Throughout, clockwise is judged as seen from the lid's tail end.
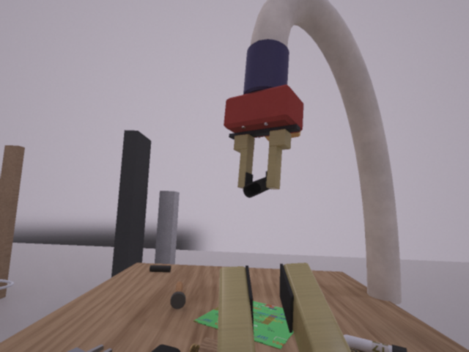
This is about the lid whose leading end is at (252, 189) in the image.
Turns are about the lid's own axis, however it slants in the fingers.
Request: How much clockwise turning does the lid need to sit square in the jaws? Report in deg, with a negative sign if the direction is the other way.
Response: -21
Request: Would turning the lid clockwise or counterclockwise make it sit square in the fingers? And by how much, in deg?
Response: counterclockwise, 21°
